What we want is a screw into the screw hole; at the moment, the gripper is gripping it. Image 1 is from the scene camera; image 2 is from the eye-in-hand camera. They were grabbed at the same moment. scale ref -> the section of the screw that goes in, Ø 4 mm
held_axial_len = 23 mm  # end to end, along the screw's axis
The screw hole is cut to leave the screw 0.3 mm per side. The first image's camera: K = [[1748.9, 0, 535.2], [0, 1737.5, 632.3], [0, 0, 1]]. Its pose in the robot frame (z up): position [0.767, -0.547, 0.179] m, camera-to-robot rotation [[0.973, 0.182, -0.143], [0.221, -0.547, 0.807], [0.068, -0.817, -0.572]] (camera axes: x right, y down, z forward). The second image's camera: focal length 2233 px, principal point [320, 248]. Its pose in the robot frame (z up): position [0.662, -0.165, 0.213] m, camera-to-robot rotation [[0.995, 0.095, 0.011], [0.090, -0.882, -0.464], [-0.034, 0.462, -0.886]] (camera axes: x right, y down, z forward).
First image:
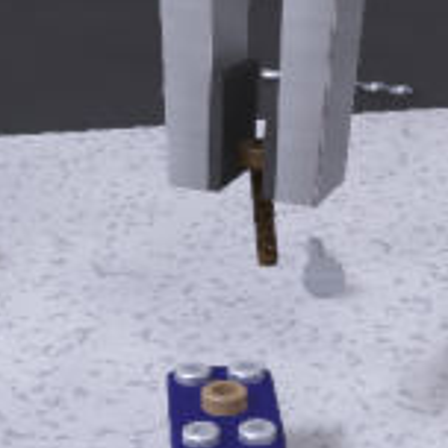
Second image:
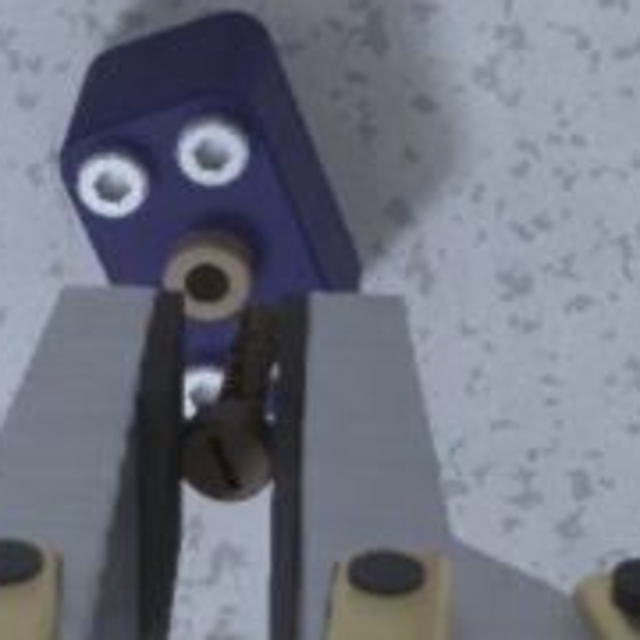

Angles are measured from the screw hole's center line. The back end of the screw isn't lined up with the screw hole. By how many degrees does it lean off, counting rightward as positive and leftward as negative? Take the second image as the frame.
-4°

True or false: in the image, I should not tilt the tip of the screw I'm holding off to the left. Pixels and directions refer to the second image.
False

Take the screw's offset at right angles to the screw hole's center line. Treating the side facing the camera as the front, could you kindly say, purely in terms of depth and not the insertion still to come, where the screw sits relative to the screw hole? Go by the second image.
In front of it
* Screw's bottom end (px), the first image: [268, 263]
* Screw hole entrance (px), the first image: [224, 389]
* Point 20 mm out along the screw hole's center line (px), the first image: [220, 291]
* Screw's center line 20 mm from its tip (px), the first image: [259, 157]
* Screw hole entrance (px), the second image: [207, 284]
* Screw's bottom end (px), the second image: [261, 321]
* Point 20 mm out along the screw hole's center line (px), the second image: [189, 391]
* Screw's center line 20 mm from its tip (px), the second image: [229, 446]
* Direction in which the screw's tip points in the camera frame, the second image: [0.10, -0.45, 0.89]
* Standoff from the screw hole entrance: 22.7 mm
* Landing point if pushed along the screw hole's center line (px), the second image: [275, 203]
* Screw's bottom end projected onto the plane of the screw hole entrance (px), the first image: [270, 373]

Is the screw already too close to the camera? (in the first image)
No
